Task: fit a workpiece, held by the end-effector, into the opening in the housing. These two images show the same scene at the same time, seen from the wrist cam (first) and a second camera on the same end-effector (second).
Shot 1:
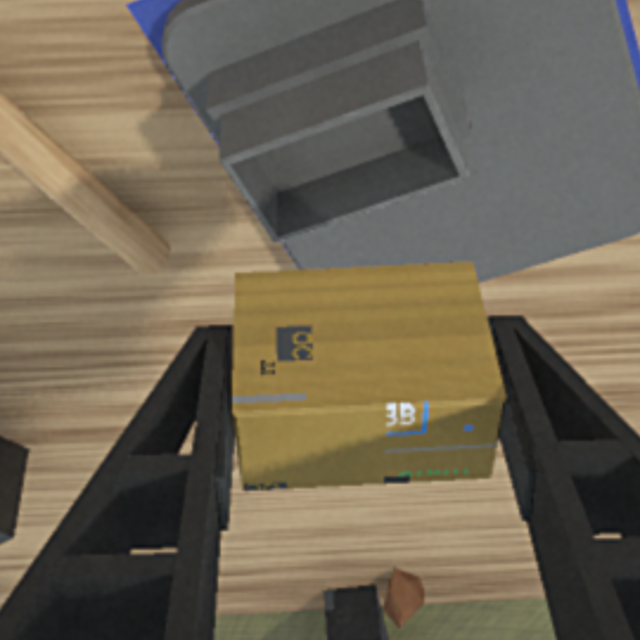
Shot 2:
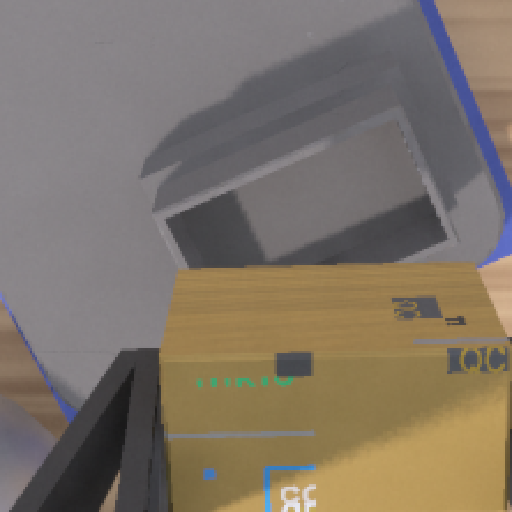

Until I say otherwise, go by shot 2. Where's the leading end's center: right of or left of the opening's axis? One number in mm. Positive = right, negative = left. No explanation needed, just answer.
0.4
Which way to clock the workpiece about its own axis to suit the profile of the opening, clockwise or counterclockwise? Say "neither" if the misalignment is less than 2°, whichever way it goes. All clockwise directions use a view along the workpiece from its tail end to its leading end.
counterclockwise
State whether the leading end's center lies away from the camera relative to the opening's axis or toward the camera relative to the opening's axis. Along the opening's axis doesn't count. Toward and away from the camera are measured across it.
away
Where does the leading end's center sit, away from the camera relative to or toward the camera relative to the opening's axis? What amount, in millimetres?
1.6 mm away
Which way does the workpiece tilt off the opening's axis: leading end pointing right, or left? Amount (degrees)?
1° right
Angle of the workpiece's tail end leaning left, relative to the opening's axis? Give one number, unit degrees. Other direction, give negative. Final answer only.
1
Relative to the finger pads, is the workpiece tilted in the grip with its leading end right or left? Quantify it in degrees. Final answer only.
1° right
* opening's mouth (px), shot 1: [346, 170]
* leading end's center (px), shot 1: [353, 306]
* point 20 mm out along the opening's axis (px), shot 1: [353, 260]
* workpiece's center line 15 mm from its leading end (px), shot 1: [363, 398]
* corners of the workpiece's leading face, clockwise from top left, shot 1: [238, 272], [468, 261], [459, 337], [246, 347]
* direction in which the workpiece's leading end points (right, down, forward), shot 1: [-0.04, -0.64, 0.76]
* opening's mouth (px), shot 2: [307, 229]
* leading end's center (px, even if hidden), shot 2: [326, 334]
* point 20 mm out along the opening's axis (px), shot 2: [315, 286]
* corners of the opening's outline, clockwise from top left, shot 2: [164, 219], [396, 118], [449, 239], [222, 335]
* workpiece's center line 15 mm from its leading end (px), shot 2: [333, 399]
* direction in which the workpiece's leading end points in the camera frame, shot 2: [0.01, -0.26, 0.97]
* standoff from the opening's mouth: 30.1 mm
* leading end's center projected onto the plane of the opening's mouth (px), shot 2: [312, 240]
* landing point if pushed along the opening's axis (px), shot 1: [342, 163]
